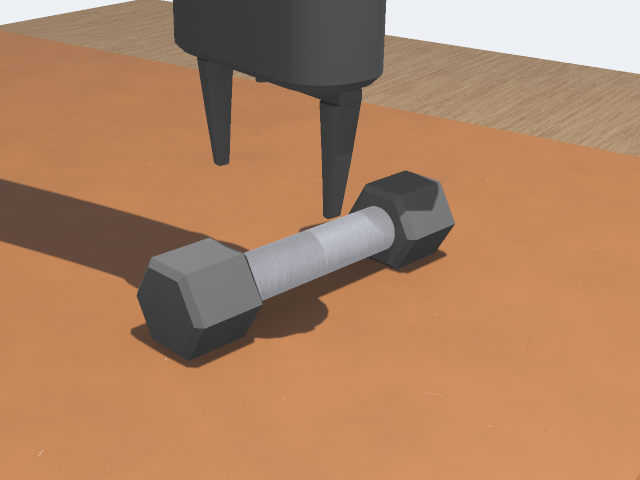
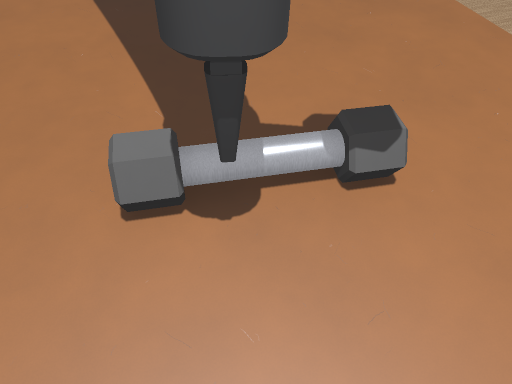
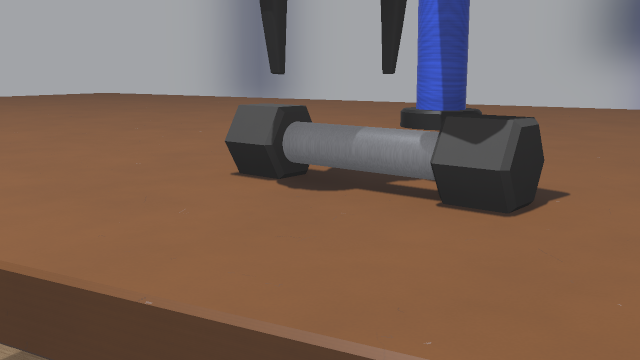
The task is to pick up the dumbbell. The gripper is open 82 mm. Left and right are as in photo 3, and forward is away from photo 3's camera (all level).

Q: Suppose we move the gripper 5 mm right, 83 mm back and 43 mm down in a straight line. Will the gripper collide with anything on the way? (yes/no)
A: yes
